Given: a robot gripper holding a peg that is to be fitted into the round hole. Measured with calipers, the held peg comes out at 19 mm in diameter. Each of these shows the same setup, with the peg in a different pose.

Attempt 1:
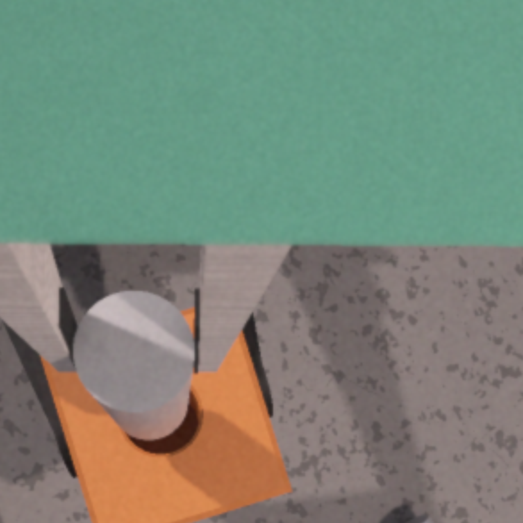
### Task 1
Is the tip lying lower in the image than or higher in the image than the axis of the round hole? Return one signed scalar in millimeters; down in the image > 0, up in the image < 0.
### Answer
-1.2
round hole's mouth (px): x=160, y=414

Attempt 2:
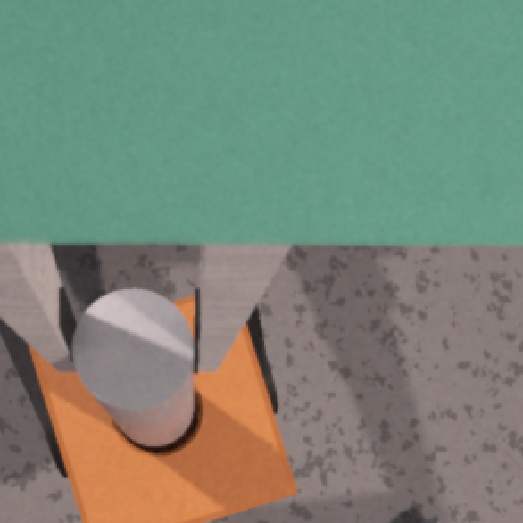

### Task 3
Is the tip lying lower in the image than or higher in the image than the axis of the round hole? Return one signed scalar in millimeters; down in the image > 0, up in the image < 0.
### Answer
-0.4
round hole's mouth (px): x=157, y=410

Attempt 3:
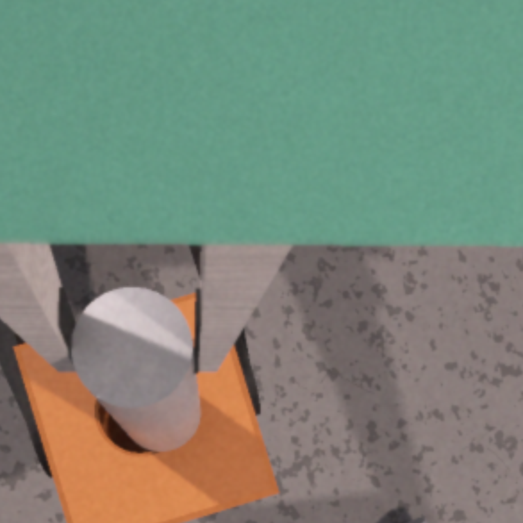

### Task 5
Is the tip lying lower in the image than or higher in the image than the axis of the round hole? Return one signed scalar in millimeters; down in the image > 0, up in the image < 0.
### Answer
1.0
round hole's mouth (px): x=140, y=411

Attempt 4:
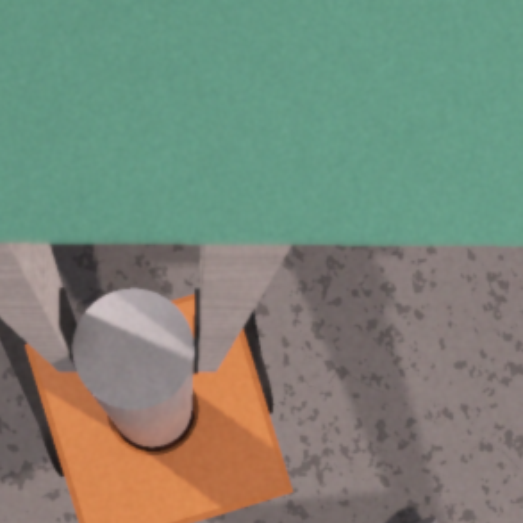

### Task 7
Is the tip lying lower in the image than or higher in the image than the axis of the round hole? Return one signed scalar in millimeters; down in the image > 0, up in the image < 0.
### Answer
0.0
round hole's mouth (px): x=152, y=409

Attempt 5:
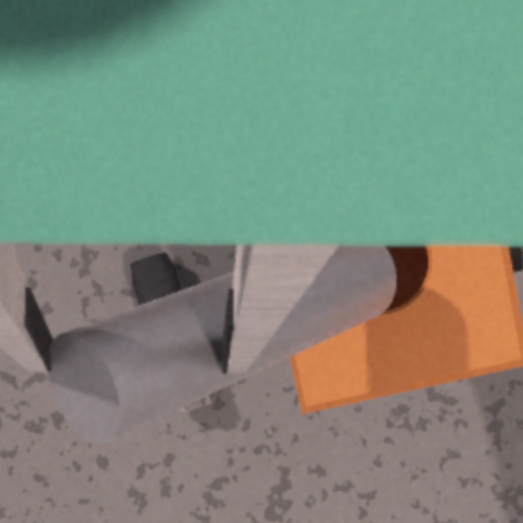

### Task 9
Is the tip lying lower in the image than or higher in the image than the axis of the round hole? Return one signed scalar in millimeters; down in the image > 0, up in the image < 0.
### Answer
3.6
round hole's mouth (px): x=381, y=264

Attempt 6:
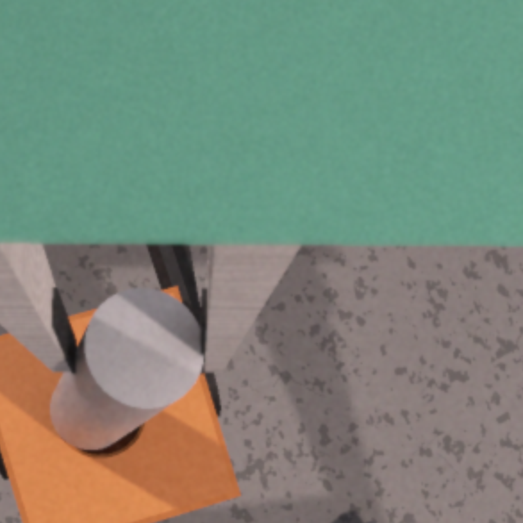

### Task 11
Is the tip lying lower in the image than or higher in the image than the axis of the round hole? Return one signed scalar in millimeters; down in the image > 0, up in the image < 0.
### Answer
0.1
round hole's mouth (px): x=99, y=411

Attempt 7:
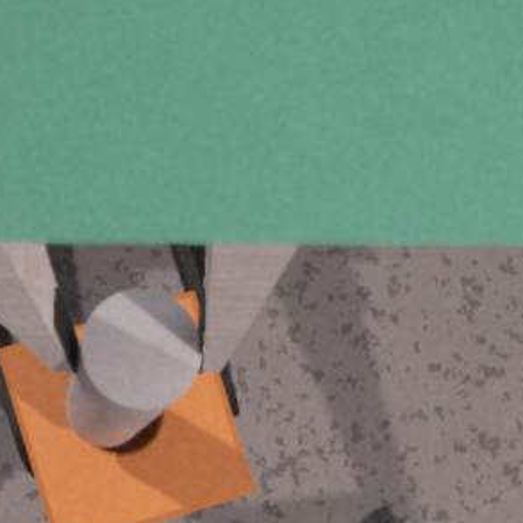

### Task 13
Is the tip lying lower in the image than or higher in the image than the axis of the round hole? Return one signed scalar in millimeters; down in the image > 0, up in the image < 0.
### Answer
0.4
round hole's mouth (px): x=120, y=412

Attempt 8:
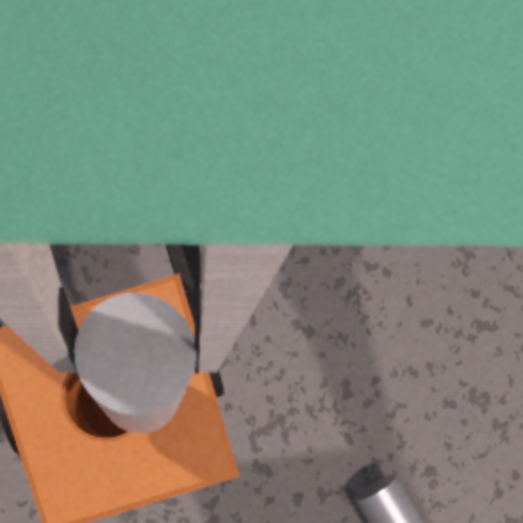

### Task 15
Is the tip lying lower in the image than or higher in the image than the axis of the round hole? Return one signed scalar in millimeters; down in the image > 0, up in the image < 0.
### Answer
-0.4
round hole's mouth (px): x=105, y=397
